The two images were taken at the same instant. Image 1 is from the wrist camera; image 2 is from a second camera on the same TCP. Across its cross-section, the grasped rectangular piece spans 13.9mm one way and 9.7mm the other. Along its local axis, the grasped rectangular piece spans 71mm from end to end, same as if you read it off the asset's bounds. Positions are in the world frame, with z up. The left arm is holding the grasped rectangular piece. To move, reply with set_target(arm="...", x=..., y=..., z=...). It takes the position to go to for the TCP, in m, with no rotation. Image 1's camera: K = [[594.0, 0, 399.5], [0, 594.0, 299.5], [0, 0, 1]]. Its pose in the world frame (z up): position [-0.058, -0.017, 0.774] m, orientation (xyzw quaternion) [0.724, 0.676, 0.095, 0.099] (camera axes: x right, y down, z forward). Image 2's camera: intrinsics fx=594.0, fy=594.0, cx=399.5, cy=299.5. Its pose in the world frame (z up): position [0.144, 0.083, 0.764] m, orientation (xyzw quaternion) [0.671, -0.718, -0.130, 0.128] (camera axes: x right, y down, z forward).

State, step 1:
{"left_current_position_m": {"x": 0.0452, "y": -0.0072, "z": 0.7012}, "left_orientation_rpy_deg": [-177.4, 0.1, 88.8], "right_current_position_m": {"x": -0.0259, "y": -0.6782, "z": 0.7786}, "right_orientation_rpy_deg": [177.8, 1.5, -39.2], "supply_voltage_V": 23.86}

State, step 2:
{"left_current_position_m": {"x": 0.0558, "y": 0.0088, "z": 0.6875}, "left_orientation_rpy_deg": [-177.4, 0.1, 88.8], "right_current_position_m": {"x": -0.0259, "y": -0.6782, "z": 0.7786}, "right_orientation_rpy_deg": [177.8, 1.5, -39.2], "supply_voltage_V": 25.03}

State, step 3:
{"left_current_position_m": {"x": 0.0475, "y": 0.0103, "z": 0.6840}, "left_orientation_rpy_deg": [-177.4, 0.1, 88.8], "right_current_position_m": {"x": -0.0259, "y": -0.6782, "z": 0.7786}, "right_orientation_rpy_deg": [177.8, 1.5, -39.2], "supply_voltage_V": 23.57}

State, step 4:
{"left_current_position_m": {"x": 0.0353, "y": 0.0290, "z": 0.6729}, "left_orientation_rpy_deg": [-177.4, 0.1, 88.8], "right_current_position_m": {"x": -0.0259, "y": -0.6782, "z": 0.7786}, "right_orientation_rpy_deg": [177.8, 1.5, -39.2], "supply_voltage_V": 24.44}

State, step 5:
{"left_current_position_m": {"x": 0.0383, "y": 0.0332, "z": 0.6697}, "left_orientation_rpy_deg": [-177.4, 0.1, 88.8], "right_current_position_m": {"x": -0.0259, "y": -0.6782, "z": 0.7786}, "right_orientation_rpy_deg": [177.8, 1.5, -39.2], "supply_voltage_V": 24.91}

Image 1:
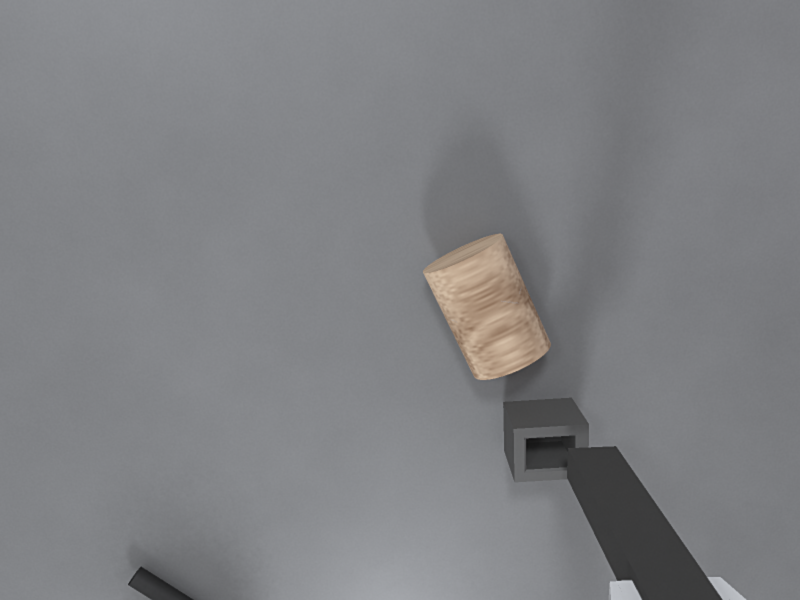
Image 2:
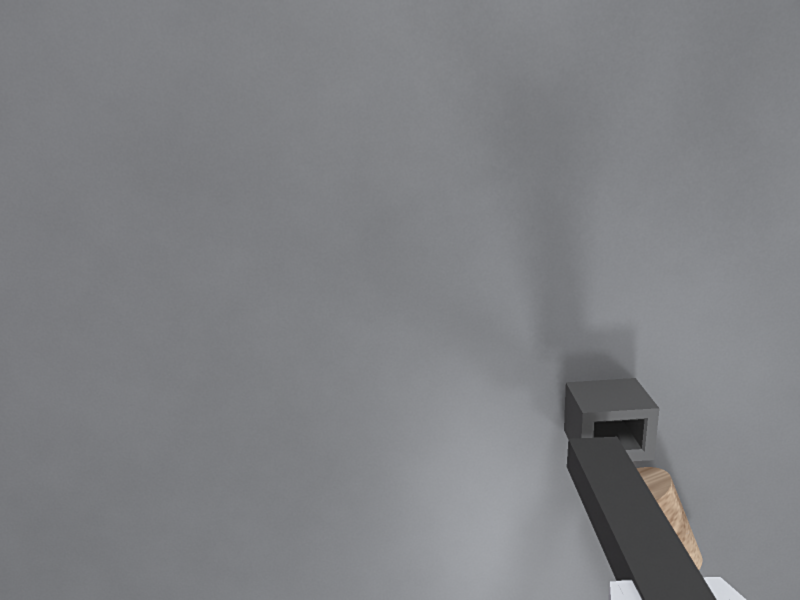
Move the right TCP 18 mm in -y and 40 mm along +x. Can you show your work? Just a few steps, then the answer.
Now at {"x": -0.0259, "y": -0.6782, "z": 0.7786}
Move by {"x": 0.0400, "y": -0.0180, "z": 0.0000}
x: -0.0259 + 0.0400 = 0.0141
y: -0.6782 - 0.0180 = -0.6962
z: 0.7786 + 0.0000 = 0.7786
Answer: set_target(arm="right", x=0.0141, y=-0.6962, z=0.7786)
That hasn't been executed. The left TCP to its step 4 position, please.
set_target(arm="left", x=0.0353, y=0.0290, z=0.6729)
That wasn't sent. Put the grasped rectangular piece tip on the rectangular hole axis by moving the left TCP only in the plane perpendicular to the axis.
set_target(arm="left", x=0.0385, y=0.0231, z=0.6697)
